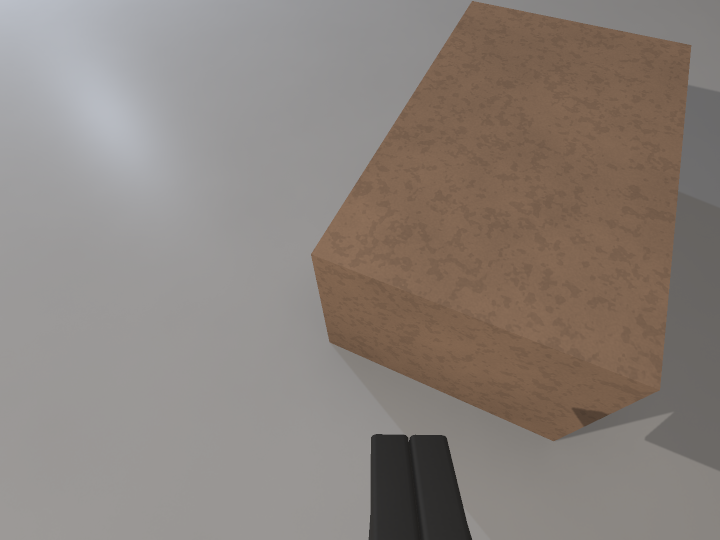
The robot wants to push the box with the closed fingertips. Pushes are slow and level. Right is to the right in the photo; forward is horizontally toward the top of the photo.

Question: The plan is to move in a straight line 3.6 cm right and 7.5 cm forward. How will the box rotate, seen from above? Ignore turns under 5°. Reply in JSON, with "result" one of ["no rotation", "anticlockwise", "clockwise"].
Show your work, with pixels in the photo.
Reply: The push goes from [407, 466] to [495, 234].
In the photo, it goes mostly up.
The center of mass is at [508, 195]. Projected to the push's height, it's at [529, 144].
The push's line passes through the center of mass.
Pushing up, through the center of mass, slides it with almost no turn.
Answer: {"result": "no rotation"}
